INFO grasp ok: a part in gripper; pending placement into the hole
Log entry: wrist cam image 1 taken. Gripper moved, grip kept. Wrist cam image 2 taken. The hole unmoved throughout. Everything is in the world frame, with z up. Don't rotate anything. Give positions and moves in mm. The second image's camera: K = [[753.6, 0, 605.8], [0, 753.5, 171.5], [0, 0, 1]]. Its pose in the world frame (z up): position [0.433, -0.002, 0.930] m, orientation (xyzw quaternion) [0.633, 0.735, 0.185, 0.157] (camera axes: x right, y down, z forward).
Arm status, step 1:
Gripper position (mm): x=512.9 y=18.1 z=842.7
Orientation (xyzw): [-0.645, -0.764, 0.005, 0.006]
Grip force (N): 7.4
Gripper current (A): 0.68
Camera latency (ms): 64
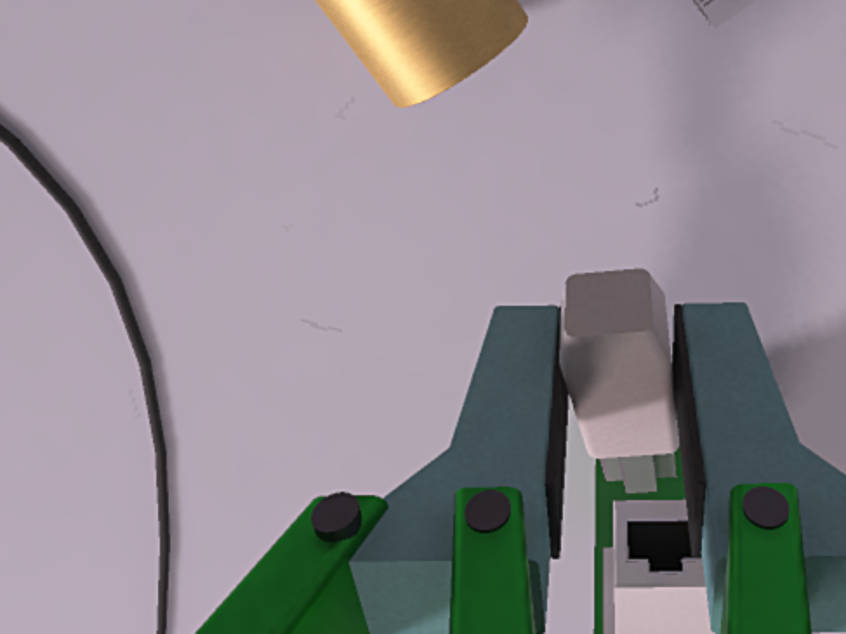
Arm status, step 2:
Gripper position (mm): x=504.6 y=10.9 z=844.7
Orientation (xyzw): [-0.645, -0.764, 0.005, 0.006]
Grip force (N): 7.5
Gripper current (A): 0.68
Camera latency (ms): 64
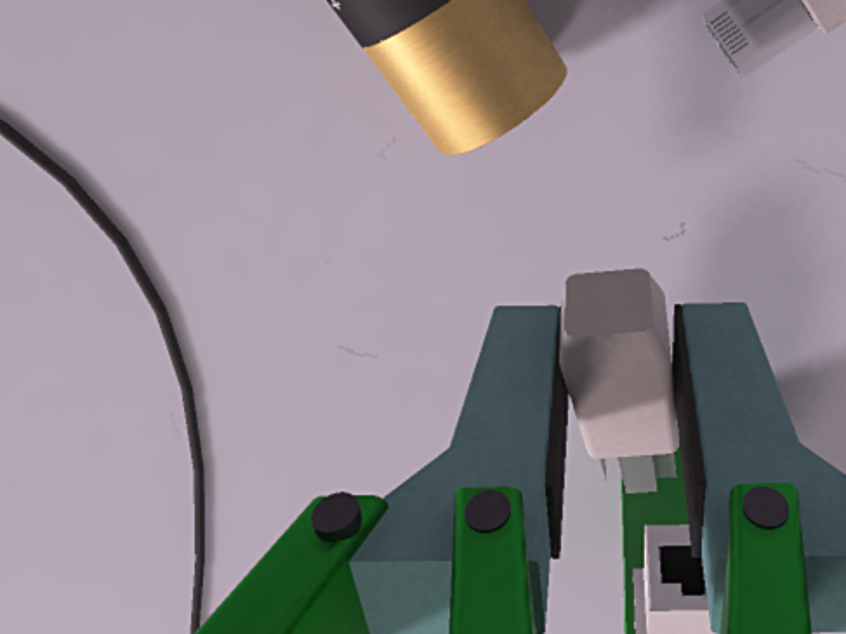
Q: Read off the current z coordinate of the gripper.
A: 844.7
